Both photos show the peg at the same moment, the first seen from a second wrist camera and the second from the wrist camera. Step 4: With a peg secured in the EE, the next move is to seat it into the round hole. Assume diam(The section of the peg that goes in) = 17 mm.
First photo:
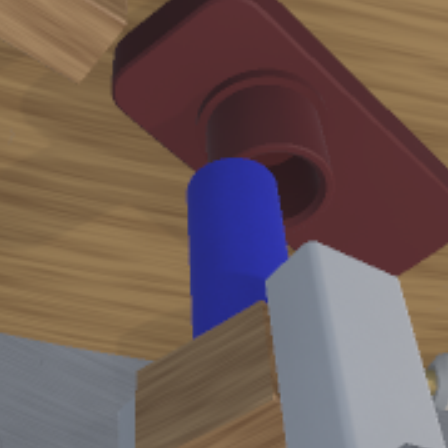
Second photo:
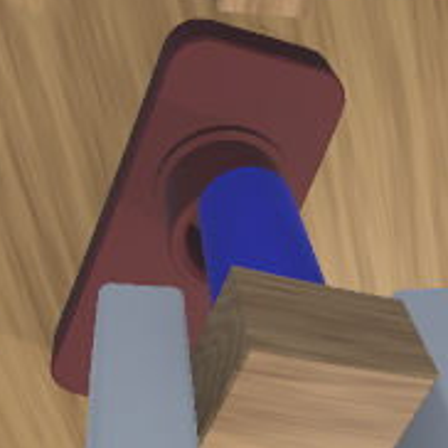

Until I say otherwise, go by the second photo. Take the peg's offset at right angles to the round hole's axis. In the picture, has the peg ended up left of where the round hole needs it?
No
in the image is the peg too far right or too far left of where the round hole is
too far right
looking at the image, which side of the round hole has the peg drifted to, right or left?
right
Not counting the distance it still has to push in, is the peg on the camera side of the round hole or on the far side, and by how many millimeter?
On the camera side, 9.8 mm.
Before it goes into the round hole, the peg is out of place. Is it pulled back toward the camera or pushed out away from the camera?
Pulled back
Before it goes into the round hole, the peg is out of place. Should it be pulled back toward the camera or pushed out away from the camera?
Pushed out
